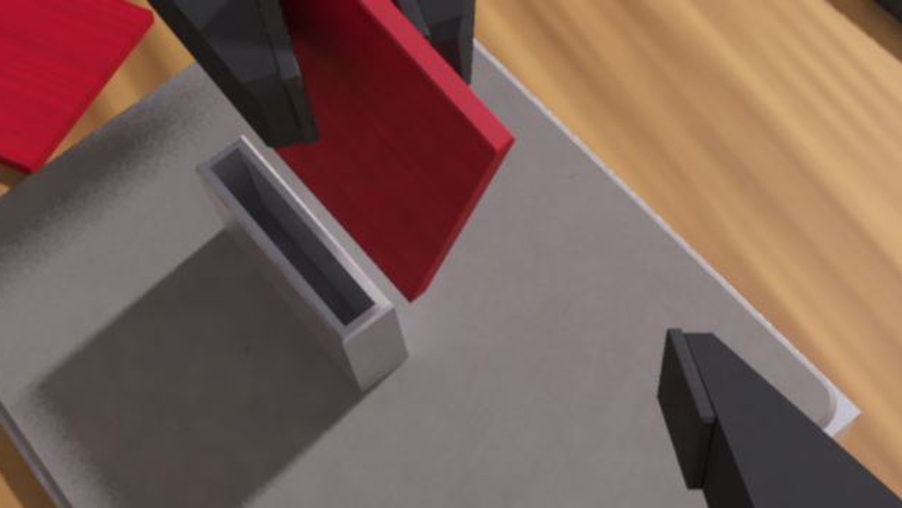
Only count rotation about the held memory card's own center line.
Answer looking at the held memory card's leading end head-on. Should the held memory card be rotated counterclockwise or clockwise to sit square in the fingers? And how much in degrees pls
25 deg counterclockwise
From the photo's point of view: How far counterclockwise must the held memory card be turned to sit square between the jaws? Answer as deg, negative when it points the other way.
-25
